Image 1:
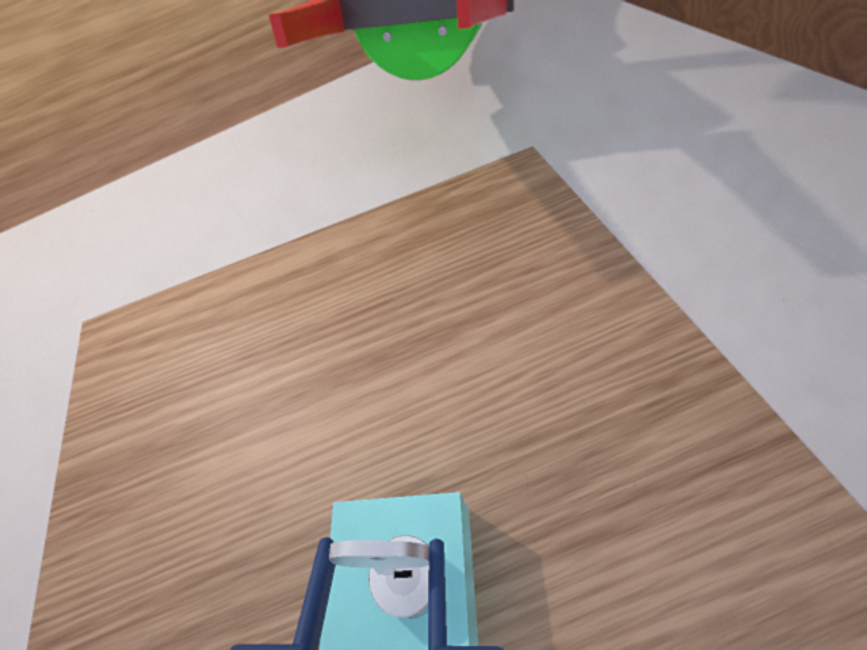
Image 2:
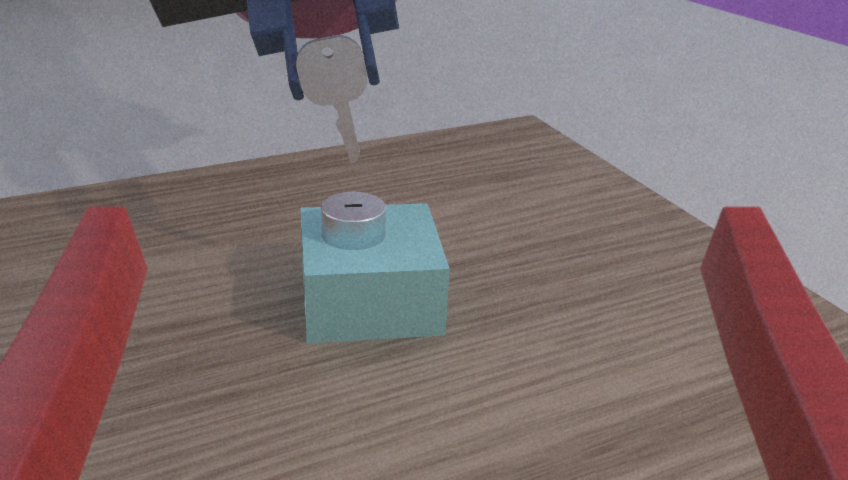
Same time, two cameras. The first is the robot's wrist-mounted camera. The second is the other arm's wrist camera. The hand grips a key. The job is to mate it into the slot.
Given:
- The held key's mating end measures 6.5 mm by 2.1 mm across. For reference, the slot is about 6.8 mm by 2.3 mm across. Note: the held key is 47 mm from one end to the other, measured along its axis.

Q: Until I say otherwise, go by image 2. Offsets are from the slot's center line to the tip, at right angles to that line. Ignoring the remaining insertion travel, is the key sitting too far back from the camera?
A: Yes.
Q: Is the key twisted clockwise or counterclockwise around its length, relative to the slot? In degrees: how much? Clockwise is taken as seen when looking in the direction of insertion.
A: clockwise, 2°
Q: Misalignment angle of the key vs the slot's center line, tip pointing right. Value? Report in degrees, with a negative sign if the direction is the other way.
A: 12
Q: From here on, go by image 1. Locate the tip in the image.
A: (389,571)
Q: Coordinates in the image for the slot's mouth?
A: (403,574)
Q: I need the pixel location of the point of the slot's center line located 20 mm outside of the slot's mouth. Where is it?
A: (387,566)
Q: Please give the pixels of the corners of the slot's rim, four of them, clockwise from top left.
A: (393,570), (412,569), (412,577), (393,578)
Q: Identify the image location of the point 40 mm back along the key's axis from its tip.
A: (379,552)
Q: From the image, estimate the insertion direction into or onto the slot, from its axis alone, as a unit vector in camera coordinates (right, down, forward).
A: [0.18, 0.56, 0.81]
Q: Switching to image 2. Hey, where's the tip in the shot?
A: (353,161)
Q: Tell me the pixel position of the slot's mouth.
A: (353,205)
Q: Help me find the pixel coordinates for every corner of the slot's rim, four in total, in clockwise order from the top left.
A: (344,204), (362,204), (362,206), (344,207)
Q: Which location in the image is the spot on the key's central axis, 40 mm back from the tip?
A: (329,58)
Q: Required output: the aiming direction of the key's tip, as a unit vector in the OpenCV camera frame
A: [0.16, 0.85, 0.50]
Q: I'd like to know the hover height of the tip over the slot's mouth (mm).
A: 18 mm
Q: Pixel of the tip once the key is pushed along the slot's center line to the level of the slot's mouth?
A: (353,204)
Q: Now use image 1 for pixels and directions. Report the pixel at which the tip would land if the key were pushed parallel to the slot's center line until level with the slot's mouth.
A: (403,577)
